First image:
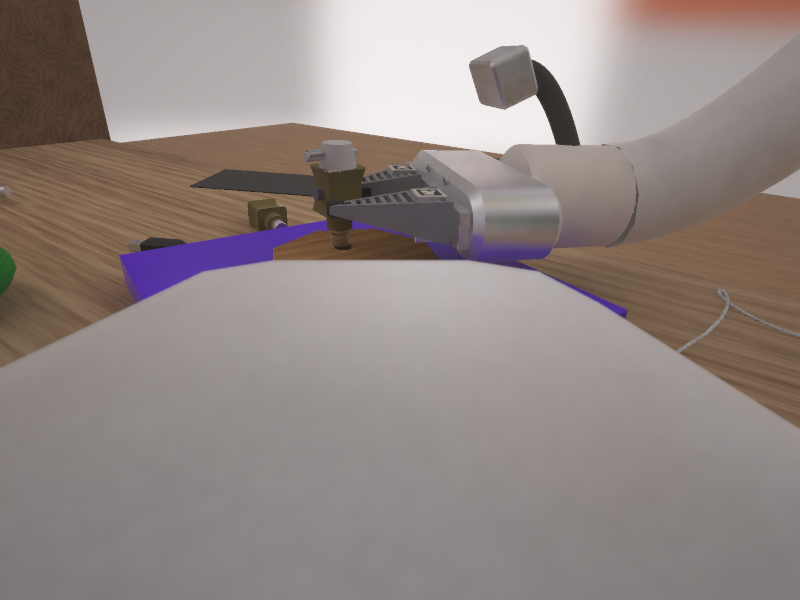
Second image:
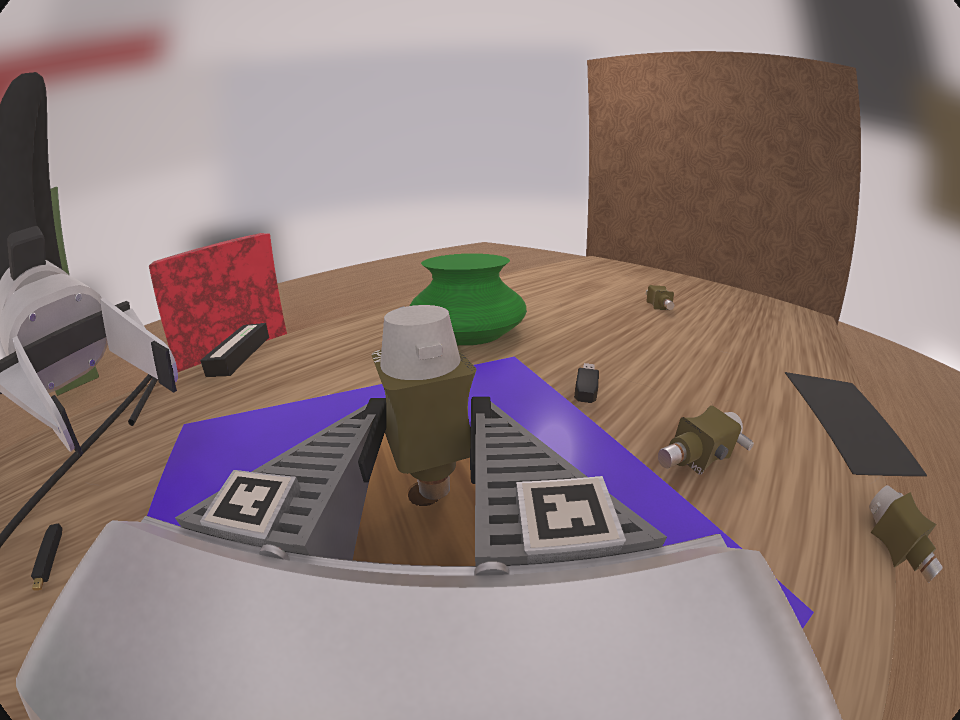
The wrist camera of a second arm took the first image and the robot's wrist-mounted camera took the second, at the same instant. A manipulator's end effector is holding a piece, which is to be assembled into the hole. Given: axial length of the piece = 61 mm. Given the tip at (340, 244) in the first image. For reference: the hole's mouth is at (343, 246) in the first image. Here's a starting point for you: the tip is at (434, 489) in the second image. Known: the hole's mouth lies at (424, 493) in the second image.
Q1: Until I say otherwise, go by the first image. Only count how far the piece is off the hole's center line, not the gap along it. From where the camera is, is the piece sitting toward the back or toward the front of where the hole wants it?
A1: back
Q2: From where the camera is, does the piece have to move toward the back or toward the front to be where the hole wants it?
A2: front
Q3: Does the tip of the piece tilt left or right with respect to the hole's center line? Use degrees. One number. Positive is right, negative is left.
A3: 1
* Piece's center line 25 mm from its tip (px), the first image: (338, 204)
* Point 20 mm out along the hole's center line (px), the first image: (343, 214)
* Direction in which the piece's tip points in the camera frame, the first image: [-0.03, 0.89, 0.46]
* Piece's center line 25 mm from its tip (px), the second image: (427, 429)
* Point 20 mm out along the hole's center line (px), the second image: (416, 447)
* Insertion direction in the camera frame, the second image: [0.02, 0.90, 0.43]
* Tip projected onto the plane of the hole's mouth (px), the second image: (434, 489)
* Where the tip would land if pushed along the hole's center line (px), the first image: (340, 244)
